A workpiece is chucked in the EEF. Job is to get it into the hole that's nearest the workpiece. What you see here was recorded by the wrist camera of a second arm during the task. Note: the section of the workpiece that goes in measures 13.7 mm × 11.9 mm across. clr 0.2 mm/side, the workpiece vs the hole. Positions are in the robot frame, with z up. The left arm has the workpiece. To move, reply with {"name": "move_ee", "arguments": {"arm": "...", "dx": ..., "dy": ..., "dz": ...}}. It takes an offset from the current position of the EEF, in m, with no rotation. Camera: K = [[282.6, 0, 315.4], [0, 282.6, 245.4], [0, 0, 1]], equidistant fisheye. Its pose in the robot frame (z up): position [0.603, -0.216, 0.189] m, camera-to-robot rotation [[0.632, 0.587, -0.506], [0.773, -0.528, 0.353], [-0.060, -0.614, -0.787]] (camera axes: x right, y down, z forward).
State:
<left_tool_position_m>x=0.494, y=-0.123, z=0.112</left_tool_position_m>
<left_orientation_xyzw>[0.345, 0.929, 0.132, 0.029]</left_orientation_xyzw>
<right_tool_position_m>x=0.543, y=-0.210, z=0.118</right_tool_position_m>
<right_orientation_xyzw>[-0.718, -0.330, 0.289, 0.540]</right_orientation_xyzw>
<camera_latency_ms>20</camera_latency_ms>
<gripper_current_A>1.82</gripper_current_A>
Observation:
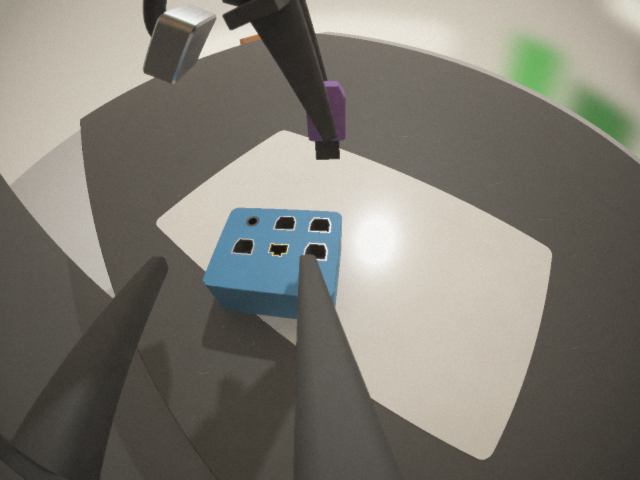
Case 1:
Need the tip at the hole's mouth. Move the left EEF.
{"name": "move_ee", "arguments": {"arm": "left", "dx": -0.002, "dy": -0.008, "dz": -0.058}}
